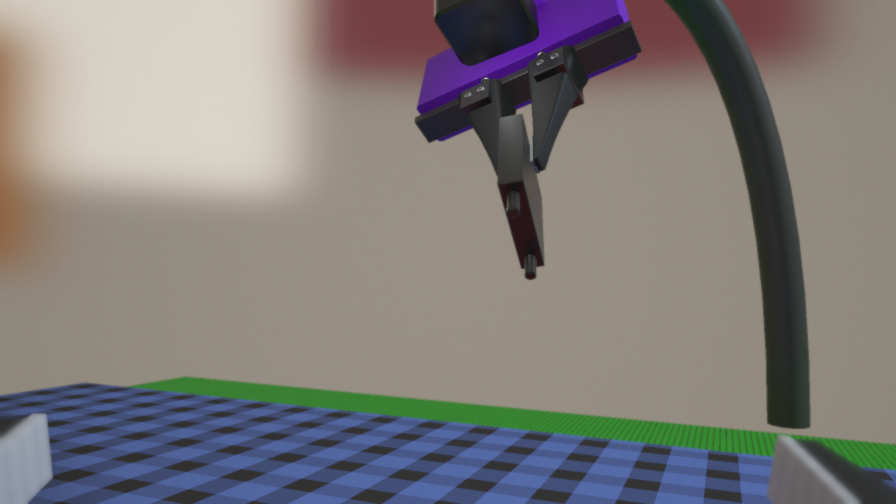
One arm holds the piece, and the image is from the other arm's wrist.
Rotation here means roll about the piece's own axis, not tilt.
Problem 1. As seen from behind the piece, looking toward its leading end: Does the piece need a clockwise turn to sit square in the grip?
Yes

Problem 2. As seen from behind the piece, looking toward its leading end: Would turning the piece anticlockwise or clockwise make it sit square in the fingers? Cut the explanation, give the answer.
Clockwise

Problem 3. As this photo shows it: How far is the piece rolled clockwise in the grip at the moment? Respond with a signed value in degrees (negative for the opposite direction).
14.2

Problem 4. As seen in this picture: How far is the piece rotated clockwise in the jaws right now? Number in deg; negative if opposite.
14.2
